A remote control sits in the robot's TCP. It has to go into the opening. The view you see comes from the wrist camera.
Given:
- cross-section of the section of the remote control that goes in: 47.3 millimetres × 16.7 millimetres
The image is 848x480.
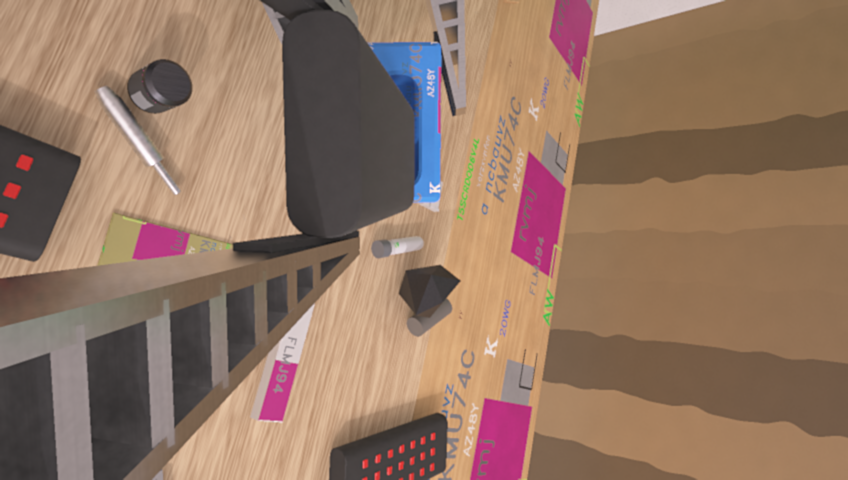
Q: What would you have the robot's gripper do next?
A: Swing the remote control's rear end 2° right, pivoting on its leading end. Move the remote control 0.8 mm right and 11.8 mm up in the image. Then push it straight in.
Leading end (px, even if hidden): [395, 157]
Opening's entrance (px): [398, 130]
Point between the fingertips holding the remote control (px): [344, 138]
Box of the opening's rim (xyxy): [377, 73, 418, 186]
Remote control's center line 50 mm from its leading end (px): [373, 148]
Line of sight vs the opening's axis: 9°

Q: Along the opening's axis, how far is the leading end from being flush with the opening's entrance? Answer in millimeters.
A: Unclear when looking along the axis: about 0 to 21 mm. A look from the side would help.
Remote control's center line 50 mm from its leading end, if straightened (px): [379, 146]
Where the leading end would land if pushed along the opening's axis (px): [396, 158]
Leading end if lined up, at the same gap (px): [396, 129]
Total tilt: 2°
